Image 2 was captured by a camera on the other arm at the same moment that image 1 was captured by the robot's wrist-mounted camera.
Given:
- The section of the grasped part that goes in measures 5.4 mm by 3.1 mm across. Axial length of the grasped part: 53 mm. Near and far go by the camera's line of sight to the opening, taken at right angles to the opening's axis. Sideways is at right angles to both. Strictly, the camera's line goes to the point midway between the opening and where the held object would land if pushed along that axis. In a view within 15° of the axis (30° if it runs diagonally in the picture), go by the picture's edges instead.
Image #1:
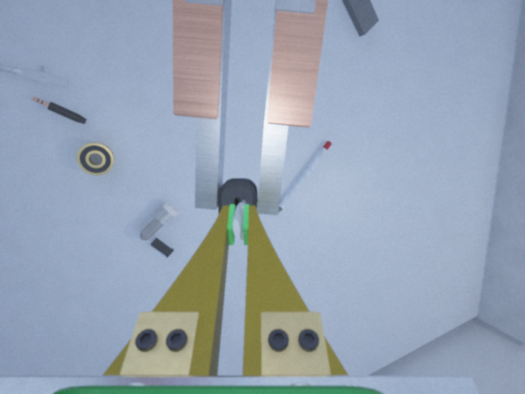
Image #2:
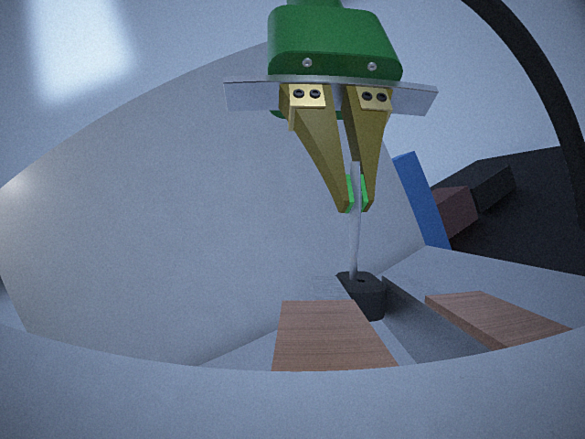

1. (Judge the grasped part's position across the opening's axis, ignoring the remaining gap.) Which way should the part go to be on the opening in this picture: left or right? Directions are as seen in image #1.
left
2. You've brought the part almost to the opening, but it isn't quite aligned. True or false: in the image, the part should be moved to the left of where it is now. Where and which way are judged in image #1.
True
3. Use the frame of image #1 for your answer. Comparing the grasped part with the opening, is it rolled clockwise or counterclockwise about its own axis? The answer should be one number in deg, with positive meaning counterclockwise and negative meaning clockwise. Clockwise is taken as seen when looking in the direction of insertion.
7
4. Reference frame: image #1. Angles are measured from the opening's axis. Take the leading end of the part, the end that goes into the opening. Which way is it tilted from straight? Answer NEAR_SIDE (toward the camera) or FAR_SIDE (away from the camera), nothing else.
FAR_SIDE
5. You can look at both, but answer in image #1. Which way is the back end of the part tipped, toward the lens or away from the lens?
Toward the lens
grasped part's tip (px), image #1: x=243, y=204
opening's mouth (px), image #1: x=237, y=202
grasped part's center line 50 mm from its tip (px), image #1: x=237, y=226
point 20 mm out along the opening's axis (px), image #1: x=233, y=212
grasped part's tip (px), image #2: x=352, y=279
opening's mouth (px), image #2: x=361, y=280
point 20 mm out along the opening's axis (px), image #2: x=363, y=237
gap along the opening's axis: 0.0003 m
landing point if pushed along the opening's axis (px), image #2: x=352, y=280
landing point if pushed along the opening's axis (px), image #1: x=243, y=204
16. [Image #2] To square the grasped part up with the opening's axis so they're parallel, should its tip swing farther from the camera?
no
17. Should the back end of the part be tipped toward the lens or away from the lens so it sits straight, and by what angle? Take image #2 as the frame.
Away from the lens, 5°
